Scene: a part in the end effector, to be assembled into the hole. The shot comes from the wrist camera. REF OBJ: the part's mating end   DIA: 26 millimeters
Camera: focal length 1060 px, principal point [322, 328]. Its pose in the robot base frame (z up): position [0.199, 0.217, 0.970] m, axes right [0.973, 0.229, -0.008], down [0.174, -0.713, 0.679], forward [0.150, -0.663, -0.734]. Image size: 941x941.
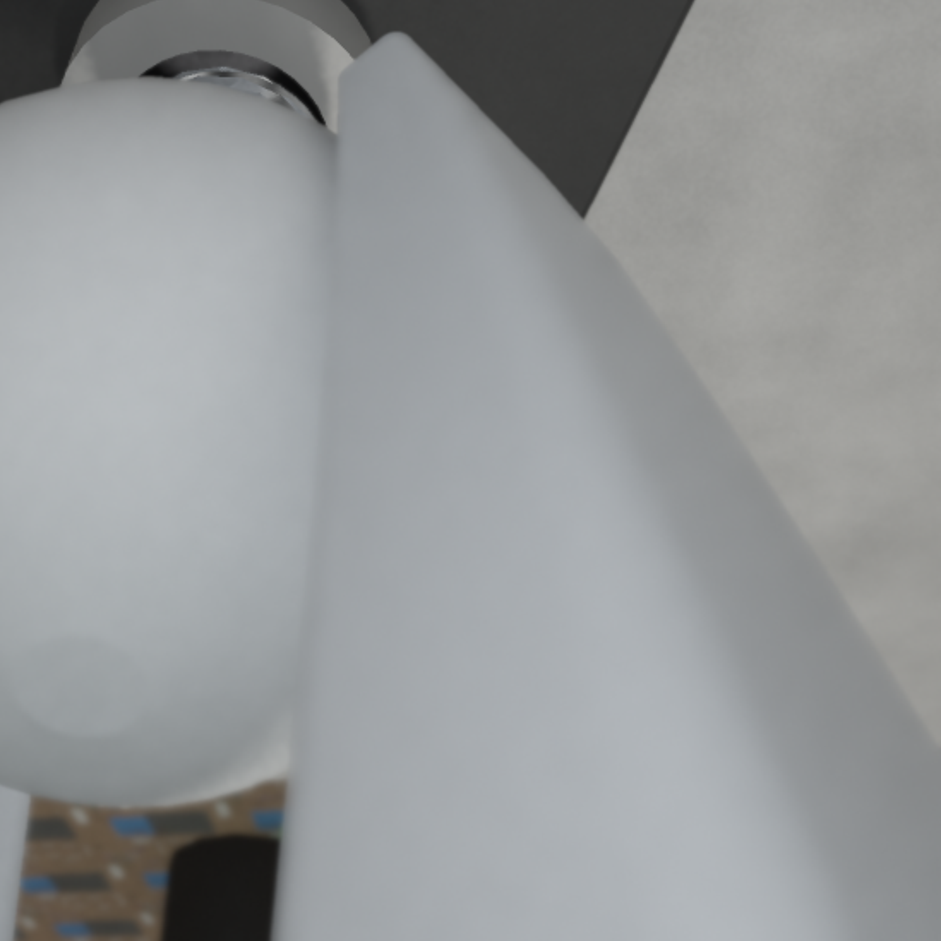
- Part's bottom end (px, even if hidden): [226, 174]
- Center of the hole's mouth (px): [220, 149]
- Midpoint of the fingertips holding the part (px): [182, 321]
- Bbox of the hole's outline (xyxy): [111, 50, 329, 235]
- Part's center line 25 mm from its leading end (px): [202, 258]
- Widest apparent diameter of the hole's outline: 220 px
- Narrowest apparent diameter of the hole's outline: 183 px
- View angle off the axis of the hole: 34°
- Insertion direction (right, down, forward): [0.01, -0.68, 0.73]
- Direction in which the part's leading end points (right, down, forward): [0.01, -0.45, 0.89]
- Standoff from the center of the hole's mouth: 5.9 mm
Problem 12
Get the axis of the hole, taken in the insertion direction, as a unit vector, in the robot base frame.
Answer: [0.00, 0.00, -1.00]
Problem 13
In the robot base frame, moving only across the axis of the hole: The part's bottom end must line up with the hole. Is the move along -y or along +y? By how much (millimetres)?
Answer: 0.7 mm -y
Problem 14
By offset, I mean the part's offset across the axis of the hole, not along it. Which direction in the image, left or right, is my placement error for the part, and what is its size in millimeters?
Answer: Right, 1.1 mm
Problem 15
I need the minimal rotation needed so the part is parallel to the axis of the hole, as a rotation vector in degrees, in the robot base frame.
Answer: [15, 4, 0]
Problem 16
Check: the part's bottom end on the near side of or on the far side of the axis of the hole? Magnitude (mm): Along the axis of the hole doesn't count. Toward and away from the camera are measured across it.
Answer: 0.7 mm to the near side
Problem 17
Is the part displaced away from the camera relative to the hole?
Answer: No
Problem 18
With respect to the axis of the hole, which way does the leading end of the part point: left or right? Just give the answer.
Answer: Right
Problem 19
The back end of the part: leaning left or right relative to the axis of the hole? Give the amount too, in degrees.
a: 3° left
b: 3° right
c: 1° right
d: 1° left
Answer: a
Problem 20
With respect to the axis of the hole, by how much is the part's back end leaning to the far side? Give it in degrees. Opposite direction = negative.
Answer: -16
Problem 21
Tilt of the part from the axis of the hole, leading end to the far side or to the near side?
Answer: Far side
